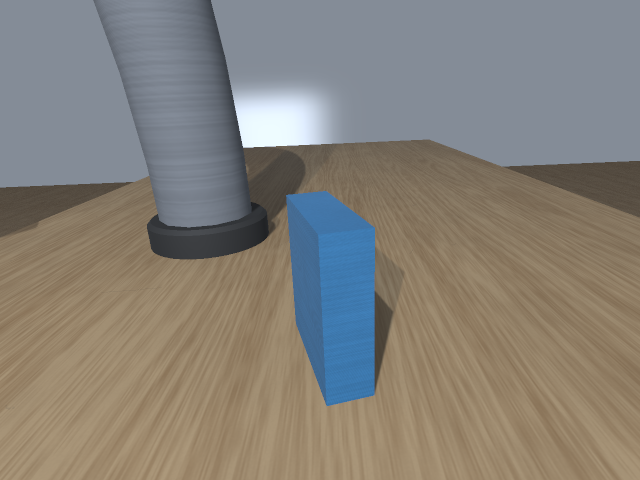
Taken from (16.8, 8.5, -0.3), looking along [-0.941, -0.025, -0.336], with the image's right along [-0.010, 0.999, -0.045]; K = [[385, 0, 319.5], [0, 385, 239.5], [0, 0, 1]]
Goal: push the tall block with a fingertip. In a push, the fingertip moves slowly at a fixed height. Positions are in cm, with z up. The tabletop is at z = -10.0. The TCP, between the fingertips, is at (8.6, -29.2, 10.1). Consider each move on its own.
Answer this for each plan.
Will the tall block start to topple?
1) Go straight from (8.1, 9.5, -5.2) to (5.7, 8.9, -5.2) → No.
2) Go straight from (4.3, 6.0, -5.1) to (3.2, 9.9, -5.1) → Yes.
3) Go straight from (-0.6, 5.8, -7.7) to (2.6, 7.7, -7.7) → No.
